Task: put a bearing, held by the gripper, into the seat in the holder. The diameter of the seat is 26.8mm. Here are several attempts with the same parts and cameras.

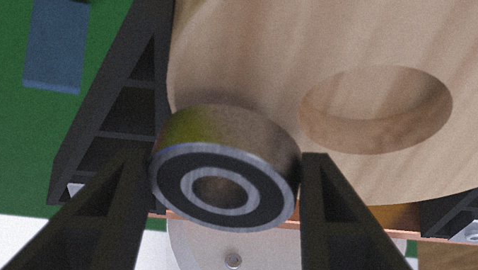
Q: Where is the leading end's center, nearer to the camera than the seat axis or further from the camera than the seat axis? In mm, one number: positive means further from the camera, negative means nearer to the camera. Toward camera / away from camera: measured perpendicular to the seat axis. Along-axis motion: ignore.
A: 2

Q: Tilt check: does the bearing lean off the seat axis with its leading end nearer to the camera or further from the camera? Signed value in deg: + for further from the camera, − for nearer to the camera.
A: 6

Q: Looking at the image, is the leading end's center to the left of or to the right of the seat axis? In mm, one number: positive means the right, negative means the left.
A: -25

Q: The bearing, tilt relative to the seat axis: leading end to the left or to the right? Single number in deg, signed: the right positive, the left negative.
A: 9
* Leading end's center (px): (230, 154)
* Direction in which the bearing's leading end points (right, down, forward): [0.19, -0.82, 0.53]
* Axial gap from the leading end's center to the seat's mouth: 7 mm

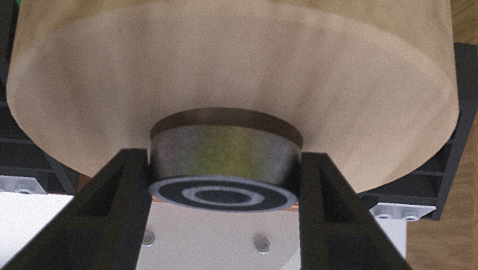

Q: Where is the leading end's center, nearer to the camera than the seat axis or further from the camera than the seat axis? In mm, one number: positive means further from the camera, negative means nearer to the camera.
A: 0

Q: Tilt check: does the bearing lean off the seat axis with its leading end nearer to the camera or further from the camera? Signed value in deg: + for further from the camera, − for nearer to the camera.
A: -6

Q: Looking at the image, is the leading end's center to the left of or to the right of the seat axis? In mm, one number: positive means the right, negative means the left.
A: 0

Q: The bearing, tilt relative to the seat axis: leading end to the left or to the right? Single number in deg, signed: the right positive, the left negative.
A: 2
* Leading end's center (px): (226, 150)
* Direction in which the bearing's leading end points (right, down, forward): [0.06, -0.97, 0.22]
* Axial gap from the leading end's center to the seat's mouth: 2 mm

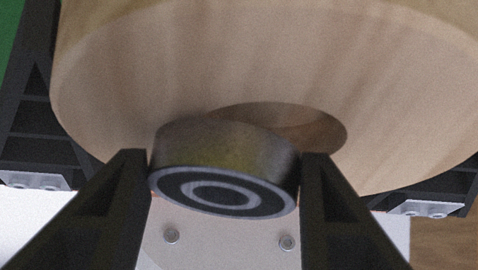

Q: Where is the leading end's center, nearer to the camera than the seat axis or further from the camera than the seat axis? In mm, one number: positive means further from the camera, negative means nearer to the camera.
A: 2

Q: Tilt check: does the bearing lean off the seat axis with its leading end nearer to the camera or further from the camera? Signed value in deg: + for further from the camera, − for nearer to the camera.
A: -1

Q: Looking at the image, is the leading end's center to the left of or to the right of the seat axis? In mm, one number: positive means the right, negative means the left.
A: -7

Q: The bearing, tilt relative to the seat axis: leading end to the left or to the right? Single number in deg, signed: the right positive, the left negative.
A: 7
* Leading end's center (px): (228, 151)
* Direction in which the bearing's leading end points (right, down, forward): [0.15, -0.94, 0.31]
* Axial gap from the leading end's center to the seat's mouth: 2 mm

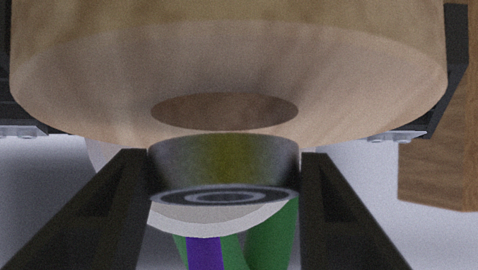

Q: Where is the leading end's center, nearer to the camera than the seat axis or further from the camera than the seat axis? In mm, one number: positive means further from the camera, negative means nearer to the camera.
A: -4

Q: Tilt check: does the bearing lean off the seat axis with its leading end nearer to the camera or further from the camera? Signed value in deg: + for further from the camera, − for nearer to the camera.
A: 0

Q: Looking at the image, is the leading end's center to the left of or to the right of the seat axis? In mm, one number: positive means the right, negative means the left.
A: 0

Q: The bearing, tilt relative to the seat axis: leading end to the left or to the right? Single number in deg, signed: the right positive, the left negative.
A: -1
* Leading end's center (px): (223, 150)
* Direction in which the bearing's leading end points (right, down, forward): [-0.04, -0.99, 0.13]
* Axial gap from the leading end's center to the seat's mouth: 8 mm

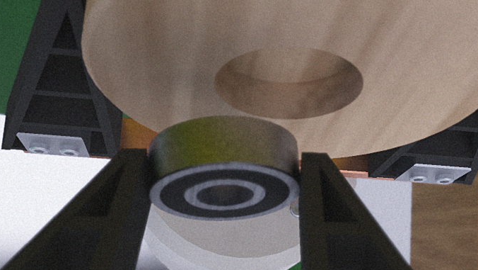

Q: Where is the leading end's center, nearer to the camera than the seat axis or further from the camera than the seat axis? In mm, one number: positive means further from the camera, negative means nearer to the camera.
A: 1

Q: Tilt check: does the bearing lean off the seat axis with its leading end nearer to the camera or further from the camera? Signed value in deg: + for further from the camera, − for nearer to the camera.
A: 3

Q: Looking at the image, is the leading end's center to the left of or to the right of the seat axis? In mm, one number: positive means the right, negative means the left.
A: -11

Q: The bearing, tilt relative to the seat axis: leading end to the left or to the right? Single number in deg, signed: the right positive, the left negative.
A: -5
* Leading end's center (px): (223, 151)
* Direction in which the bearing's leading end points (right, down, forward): [-0.05, -0.93, 0.36]
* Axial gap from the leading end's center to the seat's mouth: 13 mm

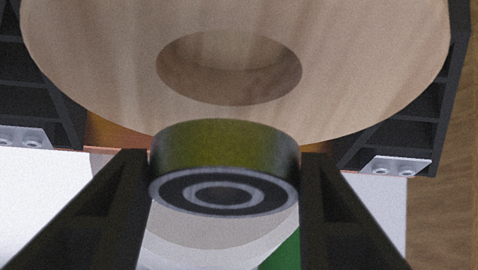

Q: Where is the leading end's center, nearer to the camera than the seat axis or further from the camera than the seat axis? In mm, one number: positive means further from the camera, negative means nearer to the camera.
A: 0

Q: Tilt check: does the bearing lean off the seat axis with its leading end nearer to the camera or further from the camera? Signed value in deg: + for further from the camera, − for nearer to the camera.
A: 0

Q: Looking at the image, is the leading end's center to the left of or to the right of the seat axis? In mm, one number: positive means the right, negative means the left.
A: 0

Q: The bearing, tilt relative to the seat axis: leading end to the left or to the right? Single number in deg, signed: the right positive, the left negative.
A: 0
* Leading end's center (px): (225, 151)
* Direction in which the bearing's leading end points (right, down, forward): [0.03, -0.95, 0.32]
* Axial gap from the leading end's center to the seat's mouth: 16 mm

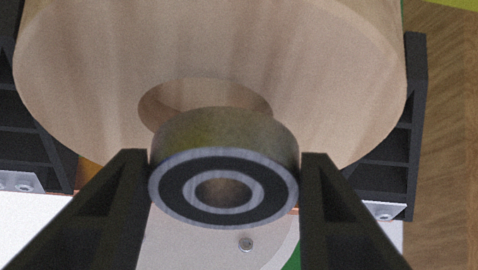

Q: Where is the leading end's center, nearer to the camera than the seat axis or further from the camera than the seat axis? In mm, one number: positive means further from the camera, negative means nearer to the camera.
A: -9

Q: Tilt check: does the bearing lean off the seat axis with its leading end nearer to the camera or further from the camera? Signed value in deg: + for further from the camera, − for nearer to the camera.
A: 8

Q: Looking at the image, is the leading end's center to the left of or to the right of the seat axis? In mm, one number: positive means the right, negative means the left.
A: 4

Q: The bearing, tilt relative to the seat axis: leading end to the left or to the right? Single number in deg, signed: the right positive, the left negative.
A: 0
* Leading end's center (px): (225, 153)
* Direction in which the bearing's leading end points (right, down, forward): [0.02, -0.85, 0.52]
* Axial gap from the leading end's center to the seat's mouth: 13 mm

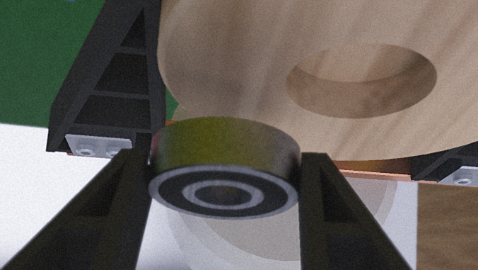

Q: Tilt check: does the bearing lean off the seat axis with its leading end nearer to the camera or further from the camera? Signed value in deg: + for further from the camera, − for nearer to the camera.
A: 1

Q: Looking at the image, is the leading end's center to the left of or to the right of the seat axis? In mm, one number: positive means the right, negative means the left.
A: -24

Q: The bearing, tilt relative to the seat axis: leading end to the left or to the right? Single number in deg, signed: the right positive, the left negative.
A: 1
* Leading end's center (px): (226, 151)
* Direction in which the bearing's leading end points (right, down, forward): [0.05, -0.94, 0.35]
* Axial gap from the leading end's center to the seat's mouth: 13 mm
